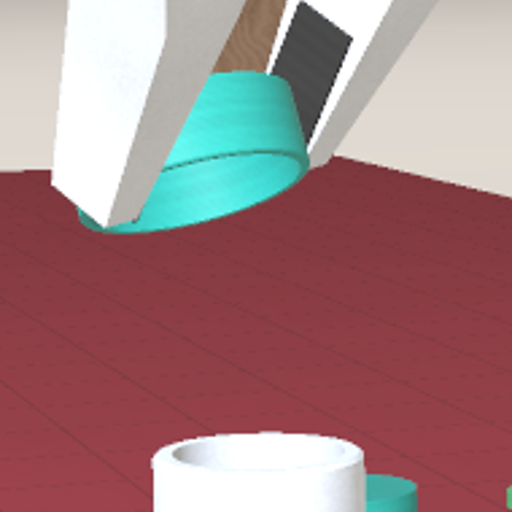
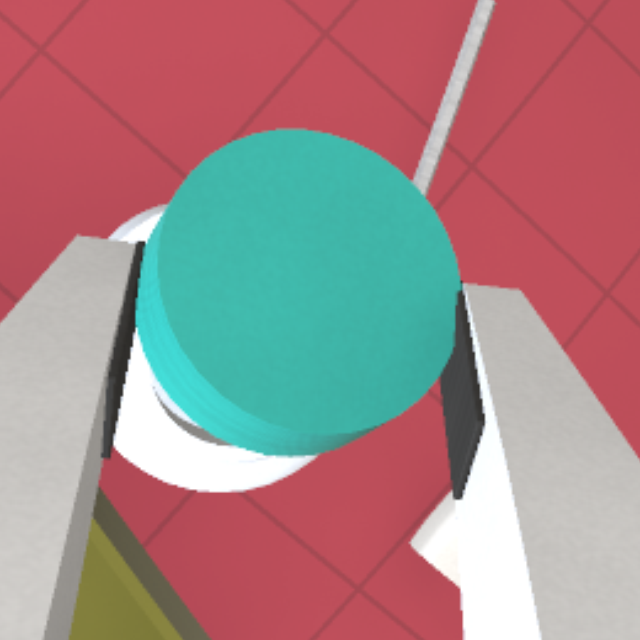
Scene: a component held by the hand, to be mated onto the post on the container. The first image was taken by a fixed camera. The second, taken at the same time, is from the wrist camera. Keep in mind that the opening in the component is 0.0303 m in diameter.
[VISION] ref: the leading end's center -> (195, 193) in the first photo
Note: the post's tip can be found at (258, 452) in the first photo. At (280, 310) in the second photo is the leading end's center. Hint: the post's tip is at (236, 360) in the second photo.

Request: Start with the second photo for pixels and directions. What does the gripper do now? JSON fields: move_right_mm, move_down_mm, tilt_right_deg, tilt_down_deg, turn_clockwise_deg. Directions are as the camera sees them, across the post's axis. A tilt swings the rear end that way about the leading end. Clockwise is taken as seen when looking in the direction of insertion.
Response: {"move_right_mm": -0.8, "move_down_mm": 9.9, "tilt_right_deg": -10, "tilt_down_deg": 22, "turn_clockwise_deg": 0}
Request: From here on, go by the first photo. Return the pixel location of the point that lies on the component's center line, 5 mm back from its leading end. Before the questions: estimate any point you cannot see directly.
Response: (187, 160)
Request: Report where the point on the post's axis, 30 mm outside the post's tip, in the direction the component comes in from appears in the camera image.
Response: (253, 238)
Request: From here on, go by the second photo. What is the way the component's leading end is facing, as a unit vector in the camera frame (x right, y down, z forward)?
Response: [-0.24, 0.39, 0.89]
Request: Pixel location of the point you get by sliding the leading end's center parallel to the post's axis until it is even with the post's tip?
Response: (241, 289)
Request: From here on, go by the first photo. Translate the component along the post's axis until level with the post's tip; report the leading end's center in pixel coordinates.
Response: (202, 445)
